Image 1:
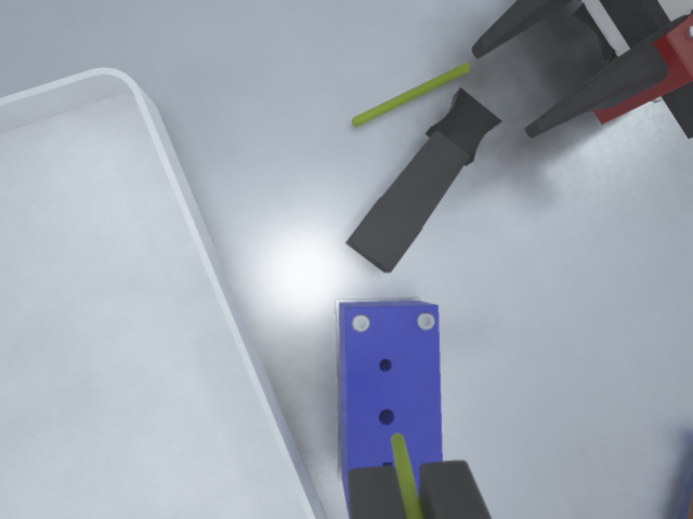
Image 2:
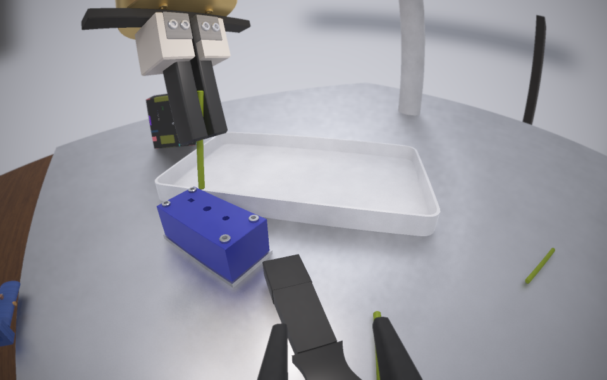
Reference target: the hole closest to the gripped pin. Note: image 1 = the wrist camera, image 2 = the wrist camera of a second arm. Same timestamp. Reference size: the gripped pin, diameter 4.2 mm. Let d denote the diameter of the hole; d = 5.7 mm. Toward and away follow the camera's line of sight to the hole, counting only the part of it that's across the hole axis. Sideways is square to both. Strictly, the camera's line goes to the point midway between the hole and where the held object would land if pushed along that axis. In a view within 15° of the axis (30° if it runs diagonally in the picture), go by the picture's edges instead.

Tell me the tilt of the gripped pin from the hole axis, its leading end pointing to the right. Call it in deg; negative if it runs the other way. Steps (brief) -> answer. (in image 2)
Leading end at x=201, y=188
50 mm back along its center line: x=199, y=107
If it were straight, that would be at x=189, y=110
The difference has a component of 10.4 px to the right
At about 1.73 px/mm, that's 10.4 / 1.73 = 6.0 mm
Its rear end leans asin(6.0 / 50) = 7° that way, so its leading end points to the left
Answer: -7
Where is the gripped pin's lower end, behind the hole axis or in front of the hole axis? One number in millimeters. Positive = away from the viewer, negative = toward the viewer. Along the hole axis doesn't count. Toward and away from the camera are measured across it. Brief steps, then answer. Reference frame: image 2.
Image 2: leading end at x=201, y=188, hole at x=207, y=208
Image 1: leading end at x=397, y=438, hole at x=386, y=417
Let g be the gap along the axis, d the offset away from image 2's camera, and s the offset to the right in image 2
s ≈ -1.0 mm
In image 2 it looks 12.9 mm out along the axis: 0.86 g + 0.52 d = 12.9
In image 1 it looks -0.4 mm across the axis (right is positive): -0.88 d - 0.47 s = -0.4
Solving: g = 14.4 mm, d = 1.0 mm
Answer: 1.0
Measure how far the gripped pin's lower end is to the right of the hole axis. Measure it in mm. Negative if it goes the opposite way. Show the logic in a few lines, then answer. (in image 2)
Leading end at x=201, y=188, hole at x=207, y=208
Gap along the axis ≈ 14.4 mm
Pushed straight in, it lands at x=205, y=208
Its miss has a component of 1.5 px to the left
Scale that way ≈ 1.51 px/mm
Offset = 1.5 / 1.51 = 1.0 mm
Answer: -1.0
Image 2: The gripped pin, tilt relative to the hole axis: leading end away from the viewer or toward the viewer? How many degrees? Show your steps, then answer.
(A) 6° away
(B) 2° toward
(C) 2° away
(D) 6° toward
If it were straight, the gripped pin would be seen about 63° from end-on
It's seen about 69° from end-on
Its rear end leans 69 - 63 = 6° away from the viewer, so its leading end points toward the viewer
Answer: D
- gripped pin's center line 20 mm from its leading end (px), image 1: x=404, y=474
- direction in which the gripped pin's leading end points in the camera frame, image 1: [0.04, 0.02, 1.00]
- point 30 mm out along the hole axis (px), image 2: x=199, y=166
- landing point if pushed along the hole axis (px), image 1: x=387, y=420
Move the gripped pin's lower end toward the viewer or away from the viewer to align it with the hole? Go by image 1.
toward
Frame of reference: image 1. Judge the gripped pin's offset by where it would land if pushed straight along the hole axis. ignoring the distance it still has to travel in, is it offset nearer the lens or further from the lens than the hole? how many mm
further from the lens, 1.3 mm
